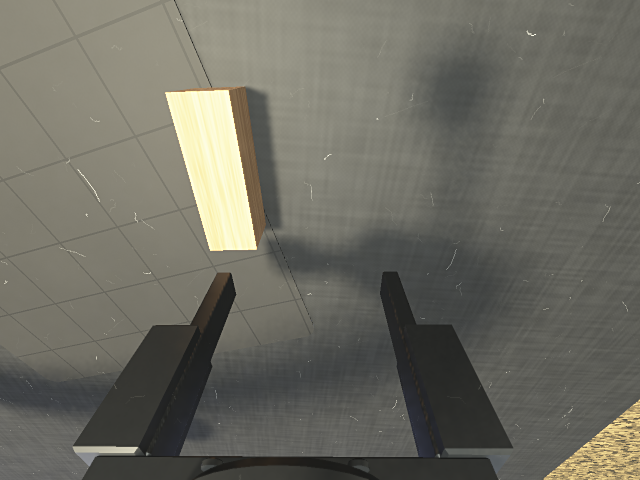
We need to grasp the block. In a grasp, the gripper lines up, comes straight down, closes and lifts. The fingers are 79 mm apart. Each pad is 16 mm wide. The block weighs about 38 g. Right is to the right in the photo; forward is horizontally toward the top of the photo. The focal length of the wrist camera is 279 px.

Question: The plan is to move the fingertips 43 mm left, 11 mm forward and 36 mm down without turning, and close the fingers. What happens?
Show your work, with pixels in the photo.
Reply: Open fingertips: (179, 231) and (303, 230)
Their height above the table: 8 mm
Way in: clear.
The fingers overlap it by 21 mm from their tips.
Width at the pads: 26 mm
Once gripped, the pads press on it head-on.
Weight: about 38 g
Center of mass: (226, 173), 38 mm horizontally from the middle of where it's gripped
The pads can hold that.
Answer: It's held firmly, and lifts cleanly.

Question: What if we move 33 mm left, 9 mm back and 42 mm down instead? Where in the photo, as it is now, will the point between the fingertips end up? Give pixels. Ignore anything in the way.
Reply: (262, 252)

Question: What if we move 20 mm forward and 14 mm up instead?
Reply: (304, 267)

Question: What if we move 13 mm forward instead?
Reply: (306, 263)

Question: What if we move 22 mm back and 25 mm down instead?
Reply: (310, 283)
